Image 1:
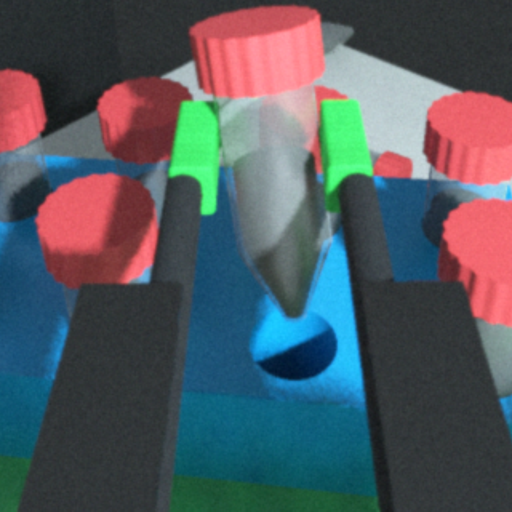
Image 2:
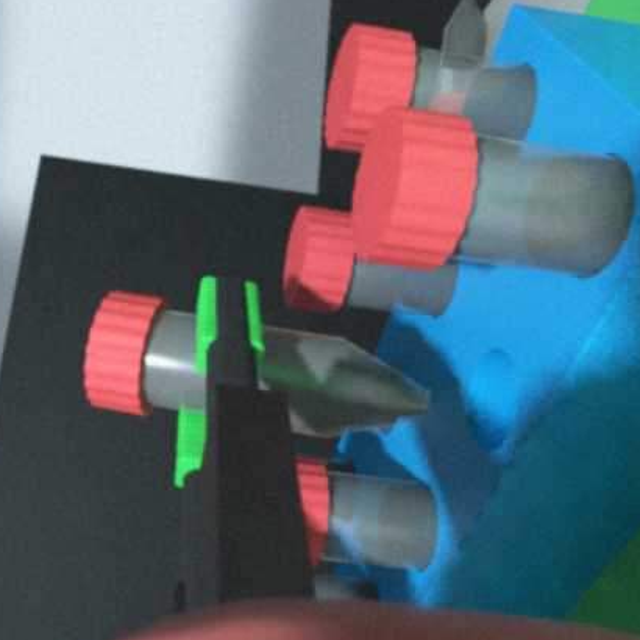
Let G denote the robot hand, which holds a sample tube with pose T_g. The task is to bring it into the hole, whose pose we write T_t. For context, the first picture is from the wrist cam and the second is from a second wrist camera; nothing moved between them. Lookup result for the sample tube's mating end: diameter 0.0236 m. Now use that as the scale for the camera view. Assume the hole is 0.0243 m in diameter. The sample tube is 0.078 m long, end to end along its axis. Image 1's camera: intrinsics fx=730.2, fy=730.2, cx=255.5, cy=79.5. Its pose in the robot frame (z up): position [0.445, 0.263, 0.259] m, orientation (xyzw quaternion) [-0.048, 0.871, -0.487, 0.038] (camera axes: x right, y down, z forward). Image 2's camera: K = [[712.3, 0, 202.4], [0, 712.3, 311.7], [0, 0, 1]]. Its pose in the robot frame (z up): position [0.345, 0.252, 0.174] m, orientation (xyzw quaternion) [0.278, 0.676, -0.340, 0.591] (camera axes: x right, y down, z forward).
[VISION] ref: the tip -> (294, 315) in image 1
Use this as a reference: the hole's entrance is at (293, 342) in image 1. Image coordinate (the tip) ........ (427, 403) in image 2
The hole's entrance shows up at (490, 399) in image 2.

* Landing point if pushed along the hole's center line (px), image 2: (498, 412)
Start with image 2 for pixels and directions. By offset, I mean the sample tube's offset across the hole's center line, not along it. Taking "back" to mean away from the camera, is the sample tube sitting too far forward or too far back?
too far forward
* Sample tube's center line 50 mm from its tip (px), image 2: (215, 367)
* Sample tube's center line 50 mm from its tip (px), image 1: (269, 135)
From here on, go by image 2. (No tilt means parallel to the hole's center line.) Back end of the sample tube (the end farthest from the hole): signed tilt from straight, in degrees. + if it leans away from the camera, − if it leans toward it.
15°
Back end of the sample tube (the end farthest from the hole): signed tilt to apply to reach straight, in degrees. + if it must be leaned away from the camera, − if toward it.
-15°
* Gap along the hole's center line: 16.8 mm
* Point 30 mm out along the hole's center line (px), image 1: (294, 263)
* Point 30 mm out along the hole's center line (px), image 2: (367, 383)
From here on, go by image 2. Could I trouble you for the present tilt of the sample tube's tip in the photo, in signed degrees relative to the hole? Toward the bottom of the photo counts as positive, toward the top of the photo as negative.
+3°
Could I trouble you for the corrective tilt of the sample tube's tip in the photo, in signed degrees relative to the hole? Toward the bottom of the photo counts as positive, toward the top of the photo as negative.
-3°
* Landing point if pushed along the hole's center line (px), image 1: (294, 357)
